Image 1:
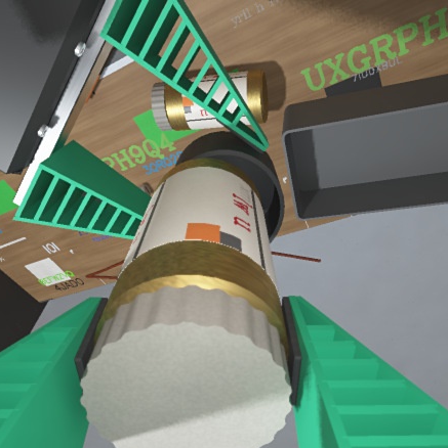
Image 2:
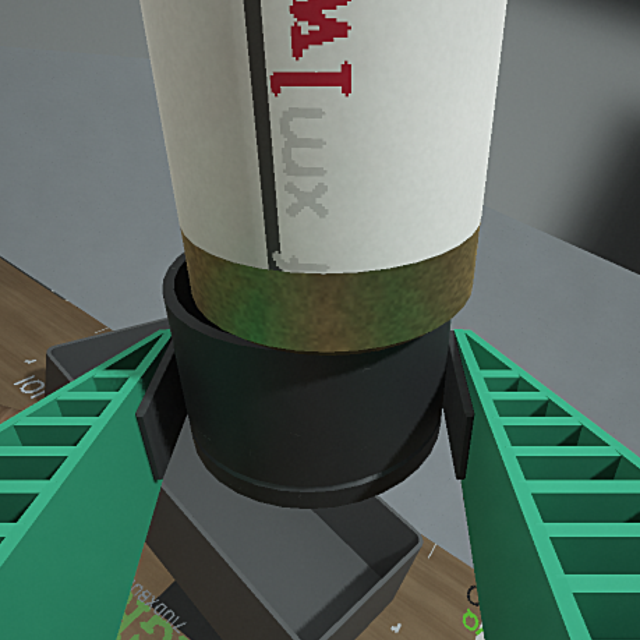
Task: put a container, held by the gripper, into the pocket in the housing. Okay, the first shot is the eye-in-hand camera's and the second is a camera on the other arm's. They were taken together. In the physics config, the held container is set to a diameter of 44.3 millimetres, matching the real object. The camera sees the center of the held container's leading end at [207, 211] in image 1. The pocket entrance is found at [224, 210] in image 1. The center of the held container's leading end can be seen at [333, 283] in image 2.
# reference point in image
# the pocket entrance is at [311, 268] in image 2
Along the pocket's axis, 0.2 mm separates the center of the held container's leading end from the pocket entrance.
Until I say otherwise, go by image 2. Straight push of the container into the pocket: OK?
Not yet. Shift the container 4 mm left and 6 mm away from the camera. Then push it straight in.
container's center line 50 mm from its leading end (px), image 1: [200, 275]
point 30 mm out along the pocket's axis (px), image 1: [224, 244]
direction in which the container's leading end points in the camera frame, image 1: [-0.02, -0.53, 0.85]
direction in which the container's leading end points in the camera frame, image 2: [0.00, 0.86, 0.51]
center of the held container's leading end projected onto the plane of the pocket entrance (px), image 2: [333, 283]
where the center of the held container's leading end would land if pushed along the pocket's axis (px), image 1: [207, 211]
